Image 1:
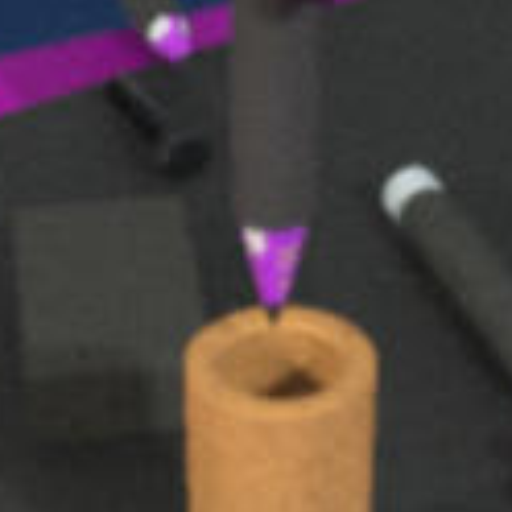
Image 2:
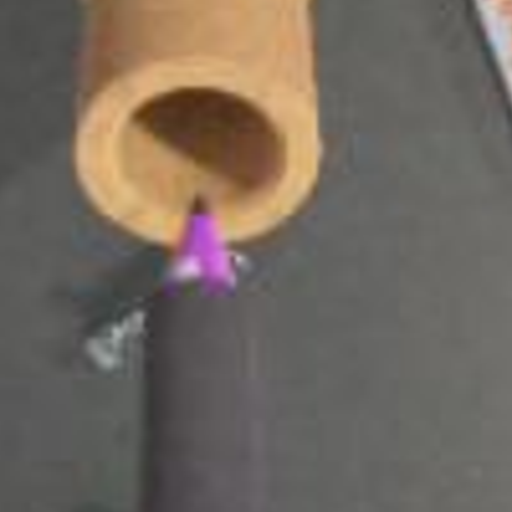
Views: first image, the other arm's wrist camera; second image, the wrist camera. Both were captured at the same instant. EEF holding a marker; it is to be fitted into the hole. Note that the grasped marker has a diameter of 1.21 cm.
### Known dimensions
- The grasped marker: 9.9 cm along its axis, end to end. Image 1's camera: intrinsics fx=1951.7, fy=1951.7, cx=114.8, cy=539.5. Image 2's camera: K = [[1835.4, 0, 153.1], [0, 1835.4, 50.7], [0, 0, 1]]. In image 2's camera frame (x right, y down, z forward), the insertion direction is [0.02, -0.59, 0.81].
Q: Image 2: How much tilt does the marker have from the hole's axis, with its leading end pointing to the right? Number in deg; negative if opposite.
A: 0

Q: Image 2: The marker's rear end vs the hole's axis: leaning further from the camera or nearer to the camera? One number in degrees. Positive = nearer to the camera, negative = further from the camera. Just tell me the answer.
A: 0

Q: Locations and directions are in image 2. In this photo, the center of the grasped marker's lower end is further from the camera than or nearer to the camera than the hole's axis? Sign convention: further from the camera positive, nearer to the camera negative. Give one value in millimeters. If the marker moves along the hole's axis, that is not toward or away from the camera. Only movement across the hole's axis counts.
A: 1
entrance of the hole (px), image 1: (279, 358)
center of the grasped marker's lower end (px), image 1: (273, 324)
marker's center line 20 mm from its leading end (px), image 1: (274, 211)
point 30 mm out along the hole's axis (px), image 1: (280, 190)
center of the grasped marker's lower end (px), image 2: (198, 197)
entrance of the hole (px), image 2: (196, 157)
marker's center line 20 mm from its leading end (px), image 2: (198, 317)
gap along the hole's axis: 6 mm
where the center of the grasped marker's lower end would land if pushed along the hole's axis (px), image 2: (198, 162)
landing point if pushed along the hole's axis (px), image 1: (273, 359)
